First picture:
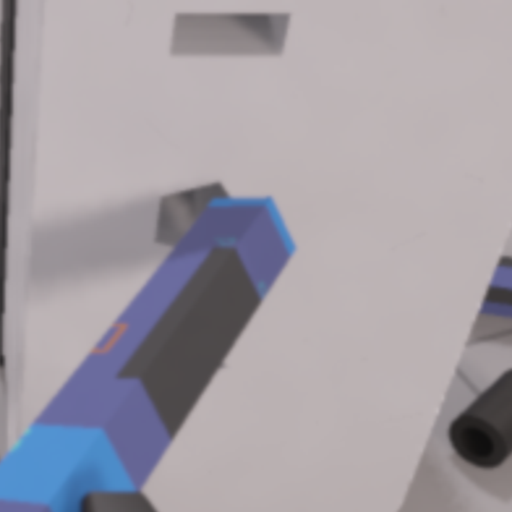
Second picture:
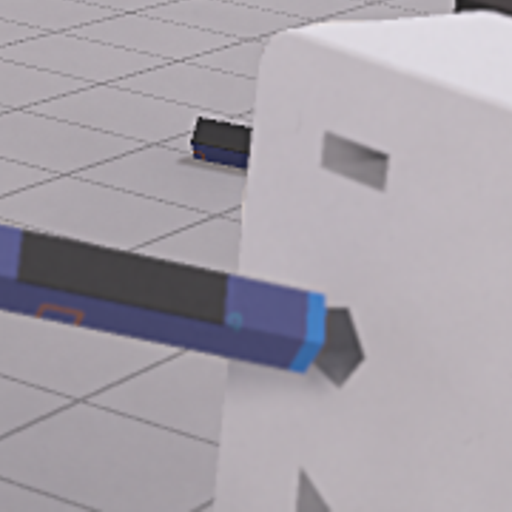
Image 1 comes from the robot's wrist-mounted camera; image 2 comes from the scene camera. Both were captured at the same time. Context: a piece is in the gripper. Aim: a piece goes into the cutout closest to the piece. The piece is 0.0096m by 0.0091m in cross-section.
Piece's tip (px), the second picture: [311, 330]
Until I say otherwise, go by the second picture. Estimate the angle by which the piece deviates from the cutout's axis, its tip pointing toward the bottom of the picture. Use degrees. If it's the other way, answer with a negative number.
21
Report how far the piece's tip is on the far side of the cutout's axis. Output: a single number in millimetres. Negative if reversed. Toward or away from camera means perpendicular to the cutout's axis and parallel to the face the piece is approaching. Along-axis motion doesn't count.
-4.8
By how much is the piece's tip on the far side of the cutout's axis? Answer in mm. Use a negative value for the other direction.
-4.8
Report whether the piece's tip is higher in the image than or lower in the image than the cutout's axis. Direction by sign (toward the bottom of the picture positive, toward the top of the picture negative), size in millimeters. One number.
-2.0
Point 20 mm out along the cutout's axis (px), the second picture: [205, 367]
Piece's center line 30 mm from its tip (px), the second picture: [62, 276]
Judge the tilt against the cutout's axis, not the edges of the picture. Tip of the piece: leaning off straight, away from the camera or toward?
Toward
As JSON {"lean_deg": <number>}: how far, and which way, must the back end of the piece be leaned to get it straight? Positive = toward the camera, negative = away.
{"lean_deg": 22}
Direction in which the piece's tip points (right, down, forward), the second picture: [0.96, 0.23, 0.17]
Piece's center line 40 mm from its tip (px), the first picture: [94, 446]
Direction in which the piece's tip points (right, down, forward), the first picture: [0.47, -0.50, 0.73]
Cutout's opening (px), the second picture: [334, 343]
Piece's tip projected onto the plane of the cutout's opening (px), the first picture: [236, 190]
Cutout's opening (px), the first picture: [197, 219]
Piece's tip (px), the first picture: [247, 234]
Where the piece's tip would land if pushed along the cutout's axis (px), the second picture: [358, 321]
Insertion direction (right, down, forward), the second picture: [0.80, -0.02, 0.60]
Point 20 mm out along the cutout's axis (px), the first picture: [226, 349]
